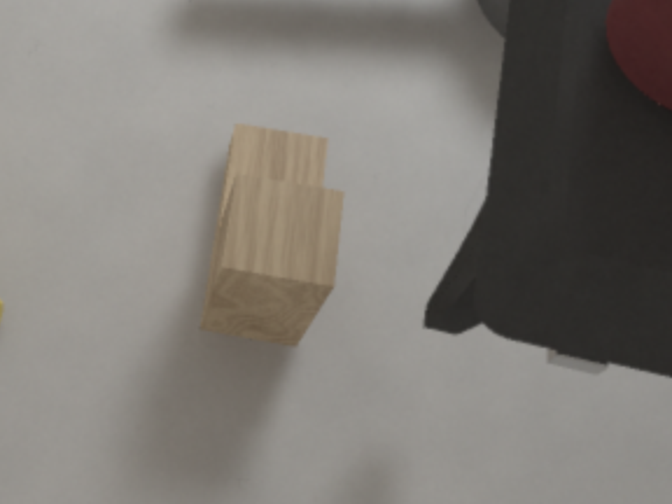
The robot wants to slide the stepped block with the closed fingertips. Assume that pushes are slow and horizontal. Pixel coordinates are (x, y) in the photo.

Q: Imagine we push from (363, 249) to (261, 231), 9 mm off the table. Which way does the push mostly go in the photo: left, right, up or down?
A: left

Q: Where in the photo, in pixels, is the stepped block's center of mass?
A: (268, 242)

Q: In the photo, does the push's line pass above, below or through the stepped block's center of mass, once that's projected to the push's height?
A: Above it

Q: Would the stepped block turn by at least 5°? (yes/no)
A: yes
